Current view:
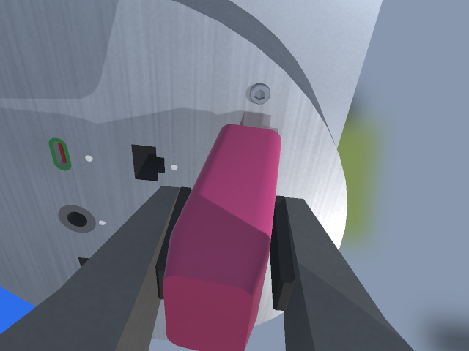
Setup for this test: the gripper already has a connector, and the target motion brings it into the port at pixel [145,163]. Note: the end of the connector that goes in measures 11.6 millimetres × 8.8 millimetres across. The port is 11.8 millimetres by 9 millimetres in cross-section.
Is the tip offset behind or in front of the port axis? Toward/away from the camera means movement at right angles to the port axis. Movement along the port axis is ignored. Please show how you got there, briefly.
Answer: Tip at (255, 133), port at (145, 163)
Gap along the axis ≈ 1.5 mm
Pushed straight in, it lands at (255, 131)
Its miss has a component of 63.8 px toward the viewer
Scale that way ≈ 3.13 px/mm
Offset = 63.8 / 3.13 = 20.4 mm
So: In front

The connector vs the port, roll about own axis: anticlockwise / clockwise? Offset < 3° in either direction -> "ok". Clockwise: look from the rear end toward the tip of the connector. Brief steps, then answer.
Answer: Across its tip, its midline runs from (238, 131) to (272, 136)
Matched to the port, that would run from (238, 131) to (272, 136)
So it's rolled about 0°
So: ok

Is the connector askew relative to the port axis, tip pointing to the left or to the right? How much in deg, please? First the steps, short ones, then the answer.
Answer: Tip at (255, 133)
50 mm back along its center line: (210, 302)
If it were straight, that would be at (252, 311)
The difference has a component of 41.2 px to the left
At about 7.54 px/mm, that's 41.2 / 7.54 = 5.5 mm
Its rear end leans asin(5.5 / 50) = 6° that way, so its tip points to the right
So: Right, 6°

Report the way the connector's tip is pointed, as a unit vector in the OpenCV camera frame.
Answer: [0.18, -0.54, 0.82]
